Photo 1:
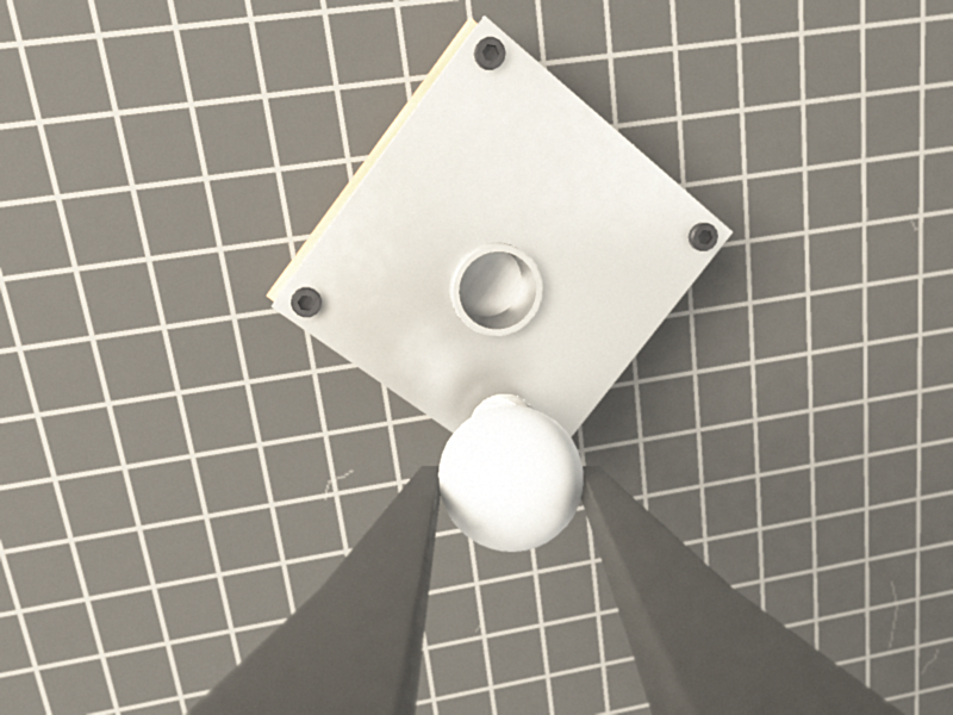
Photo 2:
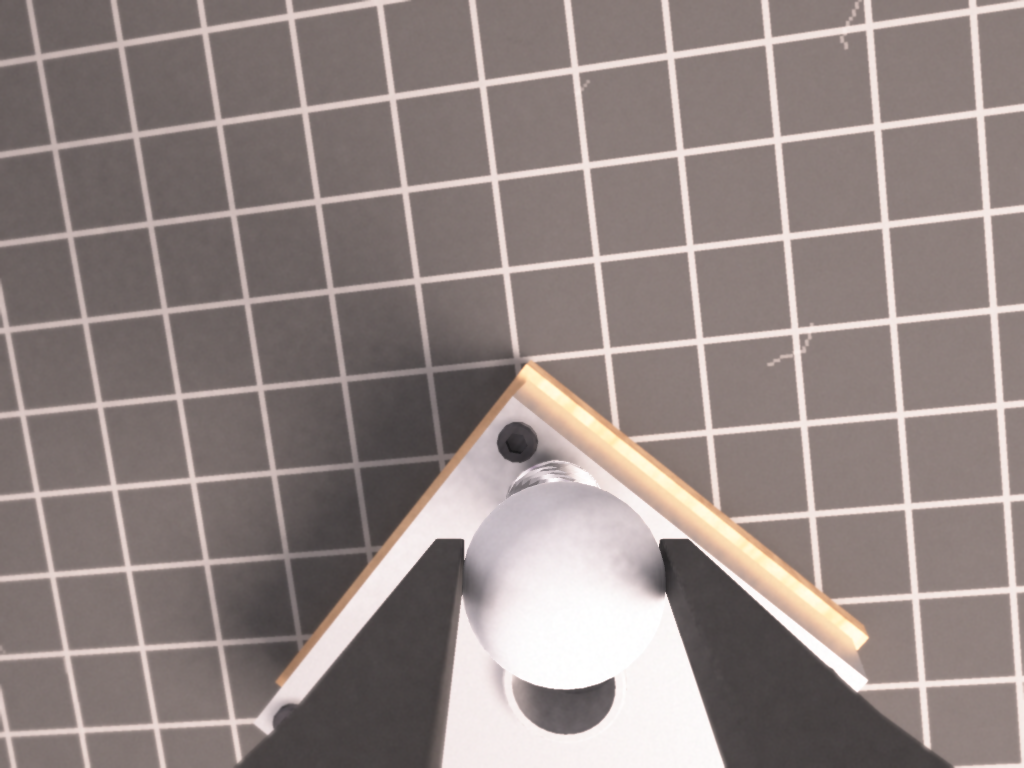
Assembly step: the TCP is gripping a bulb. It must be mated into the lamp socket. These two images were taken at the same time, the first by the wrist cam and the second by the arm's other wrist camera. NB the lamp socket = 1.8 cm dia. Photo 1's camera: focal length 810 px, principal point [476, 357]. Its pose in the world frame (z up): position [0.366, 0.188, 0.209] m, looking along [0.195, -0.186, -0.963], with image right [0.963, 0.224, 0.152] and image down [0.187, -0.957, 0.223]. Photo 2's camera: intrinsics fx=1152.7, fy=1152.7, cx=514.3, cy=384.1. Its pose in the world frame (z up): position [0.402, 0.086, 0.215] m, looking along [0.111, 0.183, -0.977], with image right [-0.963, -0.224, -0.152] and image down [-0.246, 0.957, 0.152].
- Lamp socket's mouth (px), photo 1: [497, 290]
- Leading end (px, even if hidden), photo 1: [504, 427]
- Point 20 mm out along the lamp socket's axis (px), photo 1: [515, 304]
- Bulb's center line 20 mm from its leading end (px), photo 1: [507, 453]
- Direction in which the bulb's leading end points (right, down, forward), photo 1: [0.00, -0.19, 0.98]
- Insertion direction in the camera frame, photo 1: [-0.15, -0.22, 0.96]
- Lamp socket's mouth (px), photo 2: [563, 685]
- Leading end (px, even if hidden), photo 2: [554, 507]
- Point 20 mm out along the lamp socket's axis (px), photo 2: [549, 738]
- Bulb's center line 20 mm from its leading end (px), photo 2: [559, 547]
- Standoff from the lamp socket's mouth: 2.4 mm
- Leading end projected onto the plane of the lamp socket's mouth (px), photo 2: [556, 503]
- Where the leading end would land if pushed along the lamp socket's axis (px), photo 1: [502, 424]

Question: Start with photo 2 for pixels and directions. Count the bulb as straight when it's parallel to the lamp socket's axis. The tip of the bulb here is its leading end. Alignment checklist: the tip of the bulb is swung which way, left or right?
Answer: left

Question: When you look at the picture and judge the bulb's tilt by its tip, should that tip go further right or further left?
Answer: The tip should go further right.

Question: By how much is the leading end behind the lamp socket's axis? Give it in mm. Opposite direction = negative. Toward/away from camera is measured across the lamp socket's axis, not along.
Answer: -30.0

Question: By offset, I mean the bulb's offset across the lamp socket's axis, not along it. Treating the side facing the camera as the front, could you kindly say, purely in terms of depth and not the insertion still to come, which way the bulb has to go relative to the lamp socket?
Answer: Toward the back

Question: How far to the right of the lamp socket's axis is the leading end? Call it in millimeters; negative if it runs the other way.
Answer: -11.0
